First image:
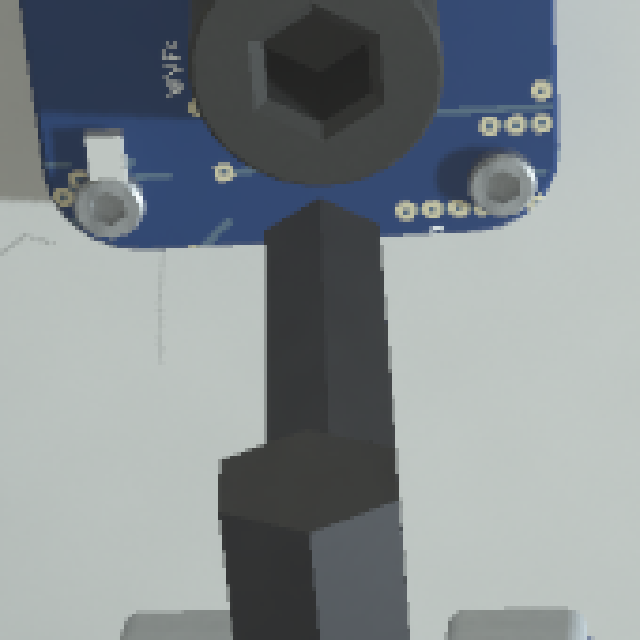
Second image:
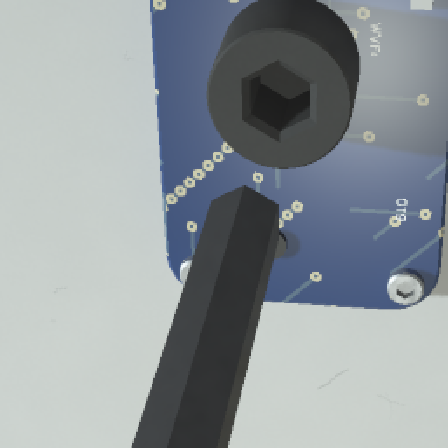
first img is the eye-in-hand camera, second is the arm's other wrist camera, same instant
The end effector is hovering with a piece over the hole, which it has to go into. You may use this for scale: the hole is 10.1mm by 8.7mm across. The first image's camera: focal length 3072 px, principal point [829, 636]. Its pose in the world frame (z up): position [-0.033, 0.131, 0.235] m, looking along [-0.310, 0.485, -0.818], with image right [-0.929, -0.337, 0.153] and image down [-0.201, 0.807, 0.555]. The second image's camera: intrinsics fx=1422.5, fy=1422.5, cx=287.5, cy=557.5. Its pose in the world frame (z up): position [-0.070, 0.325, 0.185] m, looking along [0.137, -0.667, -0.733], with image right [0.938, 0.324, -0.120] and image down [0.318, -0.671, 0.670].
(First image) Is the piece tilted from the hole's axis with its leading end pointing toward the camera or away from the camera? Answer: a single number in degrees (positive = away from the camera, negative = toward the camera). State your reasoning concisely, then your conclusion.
If it were straight, the piece would be seen about 27° from end-on
It's seen about 26° from end-on
Its back end leans 27 - 26 = 1° toward the camera, so its leading end points away from the camera
=> 1
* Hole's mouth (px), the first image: [317, 72]
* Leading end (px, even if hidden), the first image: [324, 253]
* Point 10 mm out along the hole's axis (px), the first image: [319, 122]
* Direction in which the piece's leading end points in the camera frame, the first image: [-0.15, -0.55, 0.82]
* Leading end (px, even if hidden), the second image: [246, 217]
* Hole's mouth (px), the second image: [279, 101]
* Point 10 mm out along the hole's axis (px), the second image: [270, 133]
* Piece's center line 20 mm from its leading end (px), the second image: [221, 303]
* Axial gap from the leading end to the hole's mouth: 33.6 mm
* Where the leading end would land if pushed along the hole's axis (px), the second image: [279, 102]
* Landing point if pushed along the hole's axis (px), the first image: [317, 72]
